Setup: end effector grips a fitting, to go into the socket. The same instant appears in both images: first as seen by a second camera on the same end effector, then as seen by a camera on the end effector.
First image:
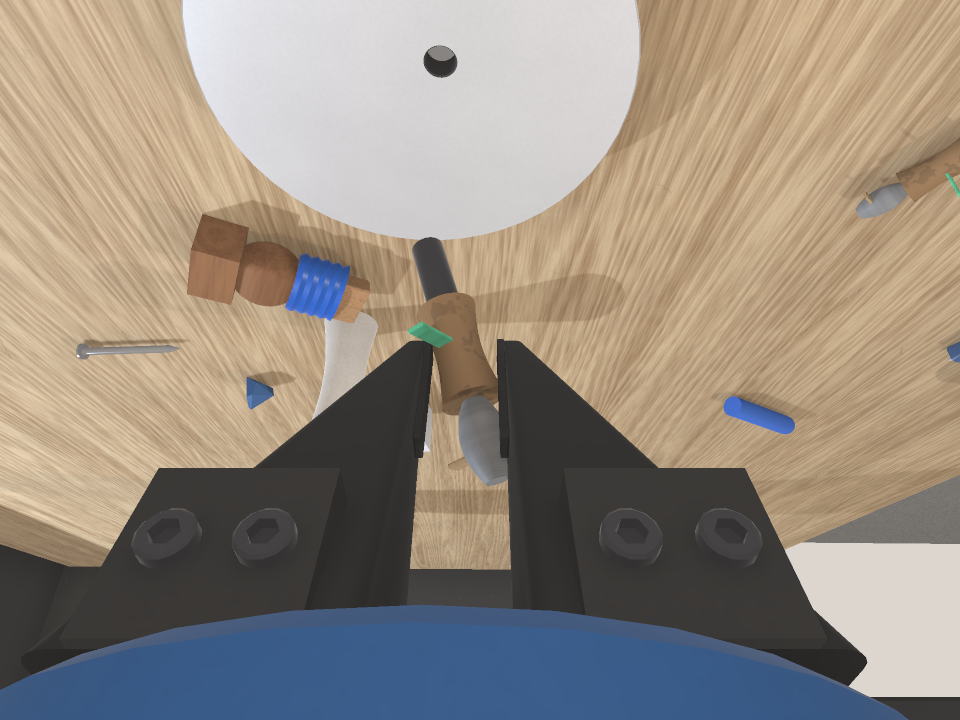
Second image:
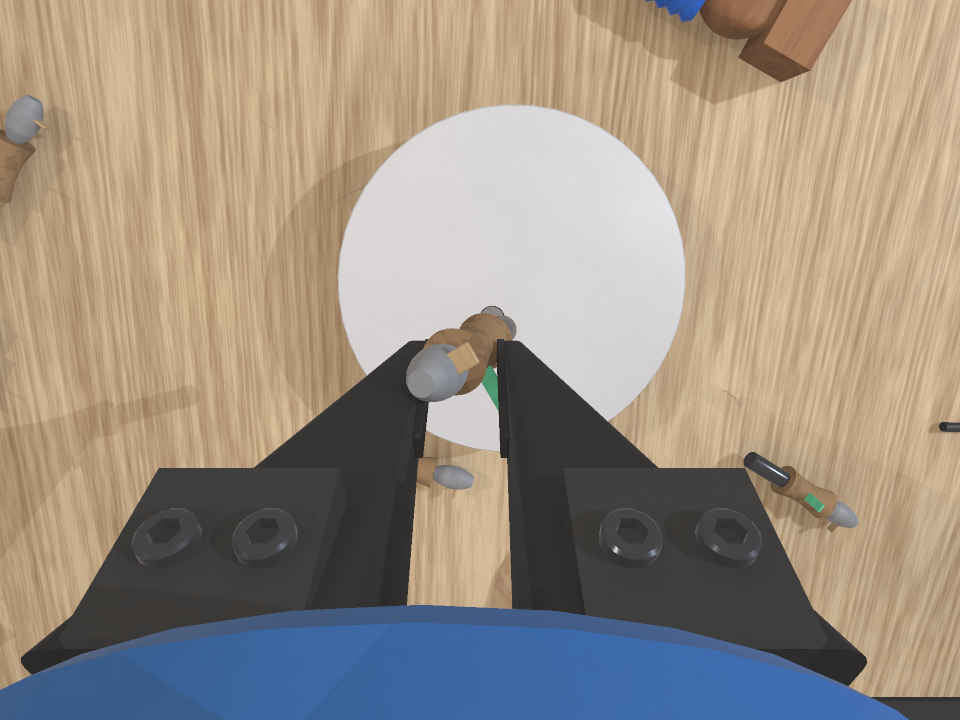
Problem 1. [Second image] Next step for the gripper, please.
Tilt the fitting's tail end 16° right and 3° down in the image, pivoting on its tip. Move the fitting 1.3 mm left and 7.0 mm down in the image. Then guide it straight in.
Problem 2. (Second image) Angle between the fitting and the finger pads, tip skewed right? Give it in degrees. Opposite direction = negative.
16
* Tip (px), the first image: (427, 247)
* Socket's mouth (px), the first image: (440, 62)
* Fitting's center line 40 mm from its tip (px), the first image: (484, 439)
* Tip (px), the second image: (502, 329)
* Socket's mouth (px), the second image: (492, 318)
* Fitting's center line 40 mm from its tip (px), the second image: (438, 372)
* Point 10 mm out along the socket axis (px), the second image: (492, 325)
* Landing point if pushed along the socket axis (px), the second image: (496, 294)
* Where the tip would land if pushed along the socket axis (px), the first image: (436, 90)
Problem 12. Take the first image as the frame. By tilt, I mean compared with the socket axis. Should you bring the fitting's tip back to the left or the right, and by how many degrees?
The right, 16°
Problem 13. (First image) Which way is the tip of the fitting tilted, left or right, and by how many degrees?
Left, 16 degrees
